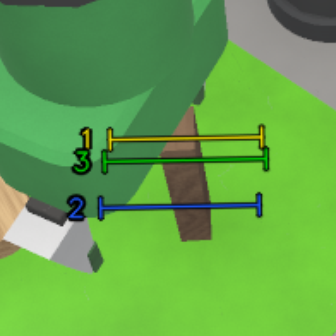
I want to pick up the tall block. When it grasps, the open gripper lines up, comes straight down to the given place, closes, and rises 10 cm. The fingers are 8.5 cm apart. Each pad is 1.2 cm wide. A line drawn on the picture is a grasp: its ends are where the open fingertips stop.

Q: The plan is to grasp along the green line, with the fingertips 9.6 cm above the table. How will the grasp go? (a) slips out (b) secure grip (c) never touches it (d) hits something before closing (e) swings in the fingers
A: b
